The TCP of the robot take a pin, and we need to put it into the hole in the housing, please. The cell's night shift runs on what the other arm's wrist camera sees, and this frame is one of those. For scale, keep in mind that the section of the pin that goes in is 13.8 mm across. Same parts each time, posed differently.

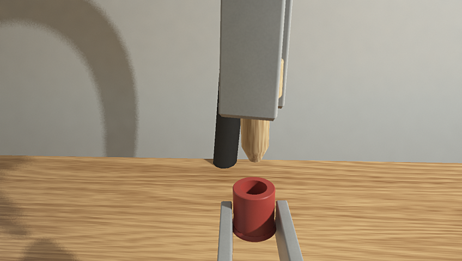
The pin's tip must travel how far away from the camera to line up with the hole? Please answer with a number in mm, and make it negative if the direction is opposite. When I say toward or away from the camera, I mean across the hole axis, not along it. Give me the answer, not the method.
-1.5
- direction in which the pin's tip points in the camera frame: [0.04, 0.89, 0.46]

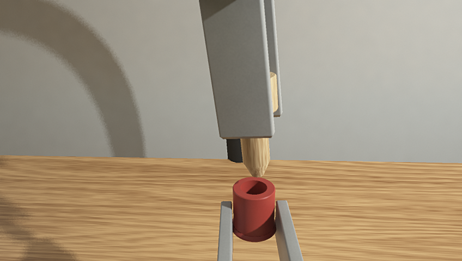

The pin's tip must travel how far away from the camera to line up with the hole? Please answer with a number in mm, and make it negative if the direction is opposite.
0.5
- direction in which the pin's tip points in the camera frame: [0.11, 0.92, 0.38]

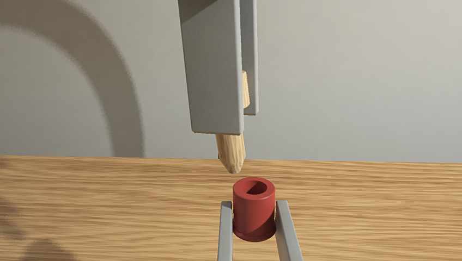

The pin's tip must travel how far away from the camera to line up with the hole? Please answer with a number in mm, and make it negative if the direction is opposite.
-2.3
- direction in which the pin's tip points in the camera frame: [0.14, 0.93, 0.34]
